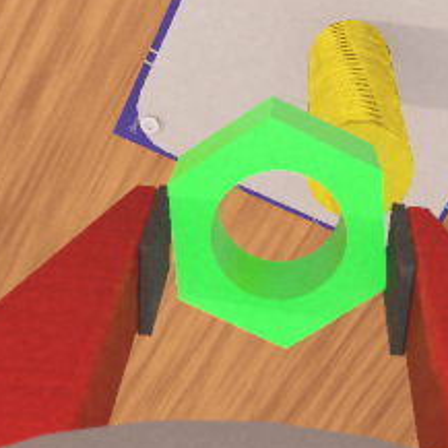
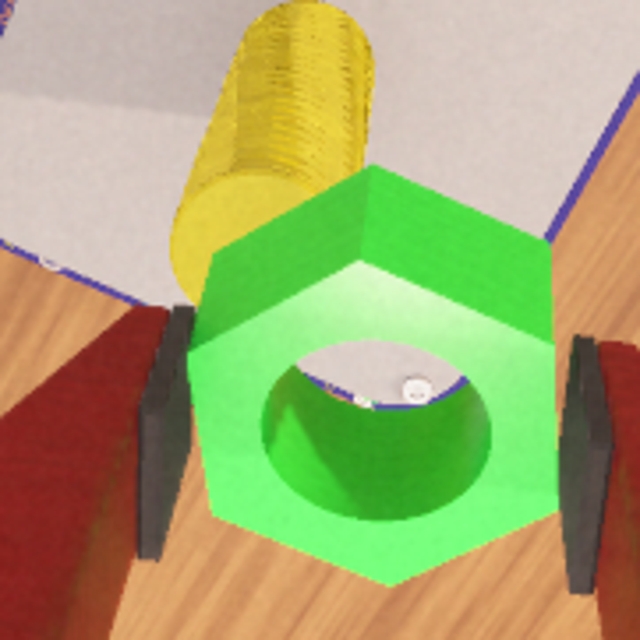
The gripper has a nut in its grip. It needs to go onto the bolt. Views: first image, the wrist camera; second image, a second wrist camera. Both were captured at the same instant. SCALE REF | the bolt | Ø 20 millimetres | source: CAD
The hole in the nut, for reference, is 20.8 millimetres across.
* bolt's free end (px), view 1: x=359, y=173
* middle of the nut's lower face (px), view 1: x=279, y=203
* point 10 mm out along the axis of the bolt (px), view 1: x=361, y=197
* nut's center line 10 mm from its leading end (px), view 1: x=278, y=222
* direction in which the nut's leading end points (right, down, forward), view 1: [0.02, -0.25, 0.97]
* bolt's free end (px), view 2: x=258, y=254
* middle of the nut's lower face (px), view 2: x=387, y=326
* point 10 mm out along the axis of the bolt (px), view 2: x=248, y=294
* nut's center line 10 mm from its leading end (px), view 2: x=380, y=387
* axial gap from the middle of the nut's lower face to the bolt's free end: 14.7 mm
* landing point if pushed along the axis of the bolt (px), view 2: x=391, y=265
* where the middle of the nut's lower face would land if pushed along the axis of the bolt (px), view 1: x=282, y=167
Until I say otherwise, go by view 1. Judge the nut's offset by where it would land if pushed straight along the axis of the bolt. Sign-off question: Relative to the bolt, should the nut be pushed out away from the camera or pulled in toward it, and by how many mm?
Out away from the camera, 1.3 mm
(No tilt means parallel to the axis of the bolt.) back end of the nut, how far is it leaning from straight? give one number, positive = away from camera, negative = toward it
-9°
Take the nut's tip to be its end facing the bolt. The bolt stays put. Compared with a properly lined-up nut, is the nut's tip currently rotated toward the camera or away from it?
The tip is rotated 9° away from the camera.
